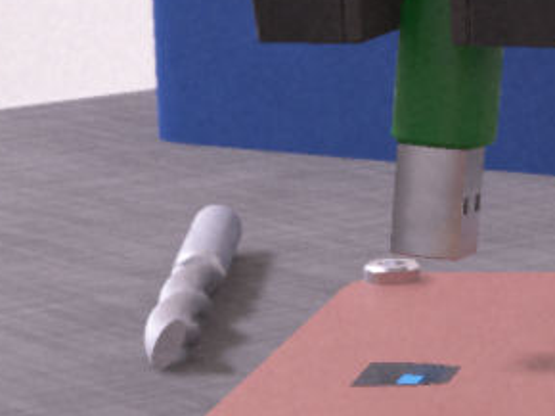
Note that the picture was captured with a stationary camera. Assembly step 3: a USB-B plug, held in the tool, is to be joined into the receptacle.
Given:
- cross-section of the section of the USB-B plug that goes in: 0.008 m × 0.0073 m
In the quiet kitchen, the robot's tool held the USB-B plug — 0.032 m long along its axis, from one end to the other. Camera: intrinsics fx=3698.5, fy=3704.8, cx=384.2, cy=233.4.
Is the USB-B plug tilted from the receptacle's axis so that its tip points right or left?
left
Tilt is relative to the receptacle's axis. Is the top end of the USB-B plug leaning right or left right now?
Right
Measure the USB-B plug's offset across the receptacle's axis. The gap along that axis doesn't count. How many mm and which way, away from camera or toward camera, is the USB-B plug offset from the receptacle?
8.1 mm away from the camera.
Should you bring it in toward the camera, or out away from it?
In toward the camera
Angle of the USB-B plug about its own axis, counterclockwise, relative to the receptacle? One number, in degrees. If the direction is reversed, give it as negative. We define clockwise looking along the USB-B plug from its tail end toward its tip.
-9.8
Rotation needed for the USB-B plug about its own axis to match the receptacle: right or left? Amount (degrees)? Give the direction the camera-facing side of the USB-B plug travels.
9.8° right
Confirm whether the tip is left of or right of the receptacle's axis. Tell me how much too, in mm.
3.4 mm right
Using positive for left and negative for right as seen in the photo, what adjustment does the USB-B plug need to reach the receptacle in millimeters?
+3.4 mm
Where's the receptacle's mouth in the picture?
(407, 374)
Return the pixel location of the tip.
(435, 253)
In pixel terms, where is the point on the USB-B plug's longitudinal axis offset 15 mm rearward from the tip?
(445, 113)
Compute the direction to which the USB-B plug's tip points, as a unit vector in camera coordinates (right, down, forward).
[-0.07, 0.98, 0.16]
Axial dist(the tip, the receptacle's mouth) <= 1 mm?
no
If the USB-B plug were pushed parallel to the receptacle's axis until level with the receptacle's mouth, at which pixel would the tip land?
(438, 356)
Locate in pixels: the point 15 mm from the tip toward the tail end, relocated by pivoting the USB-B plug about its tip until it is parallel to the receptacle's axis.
(430, 113)
